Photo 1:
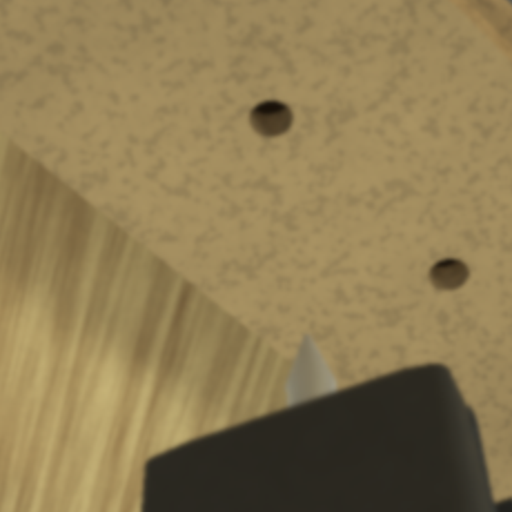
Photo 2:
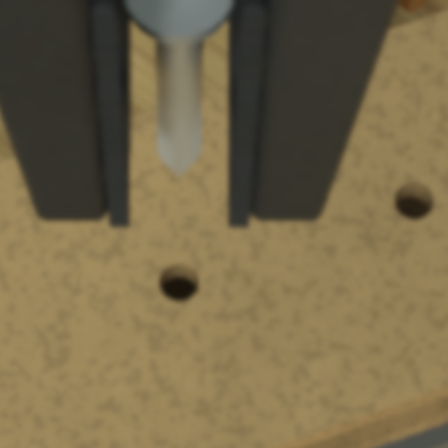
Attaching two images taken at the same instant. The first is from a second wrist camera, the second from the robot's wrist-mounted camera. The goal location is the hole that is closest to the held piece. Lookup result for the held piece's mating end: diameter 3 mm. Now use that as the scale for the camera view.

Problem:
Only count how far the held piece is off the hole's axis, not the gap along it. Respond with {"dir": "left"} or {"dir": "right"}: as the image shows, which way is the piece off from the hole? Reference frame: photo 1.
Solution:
{"dir": "right"}
